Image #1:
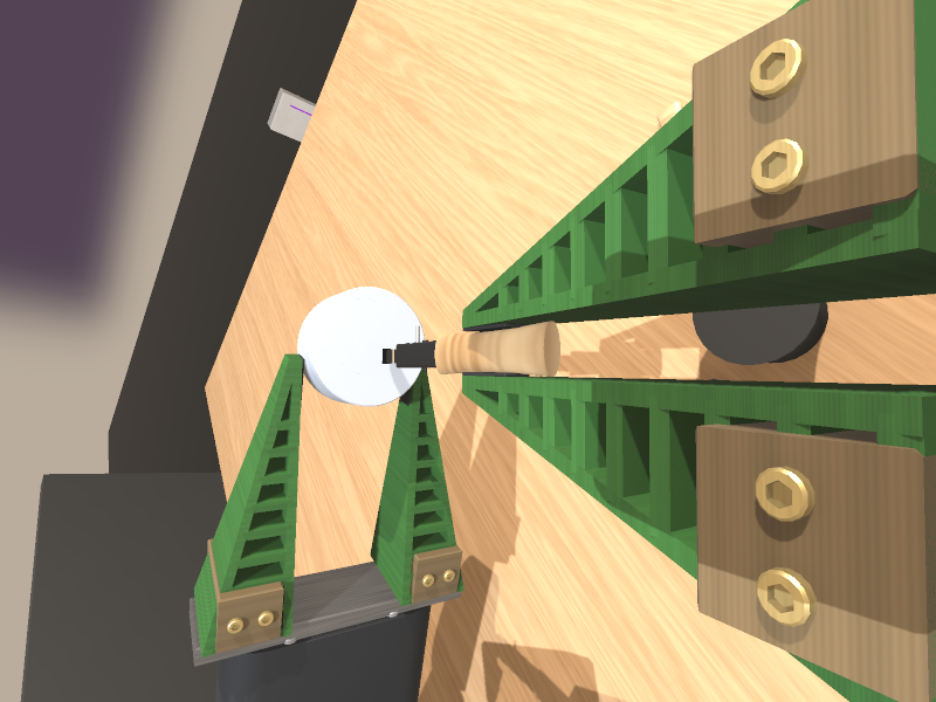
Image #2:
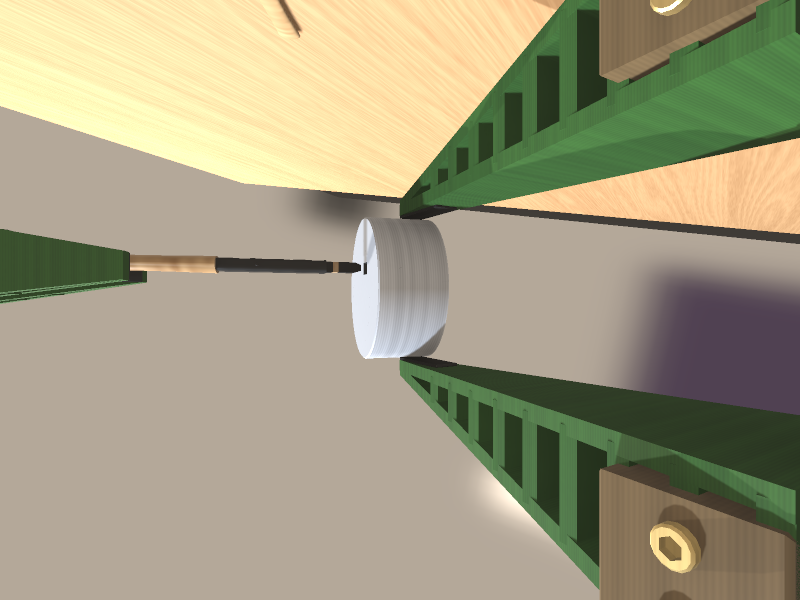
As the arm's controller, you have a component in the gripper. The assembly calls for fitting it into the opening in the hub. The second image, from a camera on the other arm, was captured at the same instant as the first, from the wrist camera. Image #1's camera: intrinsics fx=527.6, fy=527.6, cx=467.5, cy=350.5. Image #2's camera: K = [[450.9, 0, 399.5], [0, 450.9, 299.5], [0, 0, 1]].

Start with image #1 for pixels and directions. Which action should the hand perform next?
It's lined up and straight, so guide it straight in.
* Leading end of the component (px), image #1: (388,356)
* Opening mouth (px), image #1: (386,356)
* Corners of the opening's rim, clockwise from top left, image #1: (382,348), (391,348), (391,364), (382,364)
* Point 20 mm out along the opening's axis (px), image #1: (416,355)
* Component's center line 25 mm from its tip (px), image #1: (427,354)
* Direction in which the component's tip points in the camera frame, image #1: [-0.52, 0.03, 0.85]
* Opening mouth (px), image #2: (365,268)
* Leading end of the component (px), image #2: (360,268)
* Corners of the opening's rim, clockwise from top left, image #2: (363,263), (366,261), (366,274), (363,275)
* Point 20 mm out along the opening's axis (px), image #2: (279,266)
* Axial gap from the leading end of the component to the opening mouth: 1 mm
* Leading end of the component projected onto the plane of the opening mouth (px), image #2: (365,268)
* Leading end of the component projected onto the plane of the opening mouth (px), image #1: (387,356)
